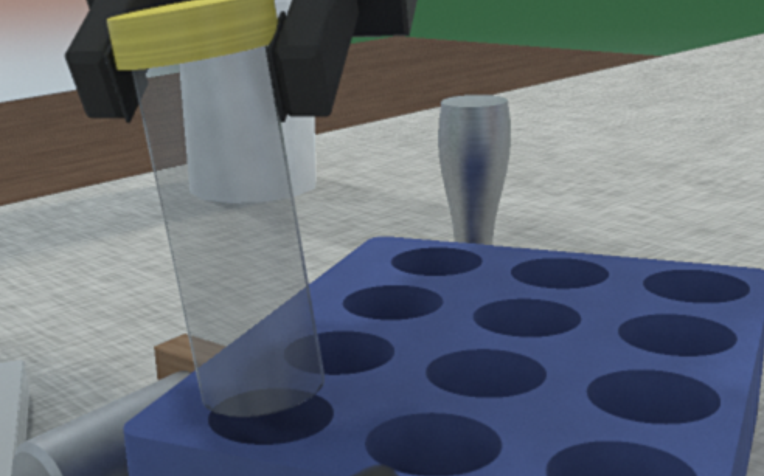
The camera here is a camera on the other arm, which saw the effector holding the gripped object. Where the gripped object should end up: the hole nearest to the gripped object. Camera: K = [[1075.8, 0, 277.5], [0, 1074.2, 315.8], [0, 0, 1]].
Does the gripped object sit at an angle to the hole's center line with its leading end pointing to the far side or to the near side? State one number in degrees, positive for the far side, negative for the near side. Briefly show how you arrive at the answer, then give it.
If it were straight, the gripped object would be seen about 65° from end-on
It's seen about 67° from end-on
Its upper end leans 67 - 65 = 2° to the far side, so its leading end points to the near side
=> -2
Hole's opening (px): (270, 415)
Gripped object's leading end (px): (264, 392)
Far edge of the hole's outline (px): (268, 388)
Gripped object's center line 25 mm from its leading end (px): (244, 290)
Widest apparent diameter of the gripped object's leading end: 112 px
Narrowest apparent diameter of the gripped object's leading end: 43 px
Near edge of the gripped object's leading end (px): (265, 414)
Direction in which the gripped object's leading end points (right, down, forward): [0.17, 0.93, 0.32]
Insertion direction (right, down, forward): [0.06, 0.93, 0.36]
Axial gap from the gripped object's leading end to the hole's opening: 6.6 mm
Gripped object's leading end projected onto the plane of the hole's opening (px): (265, 417)
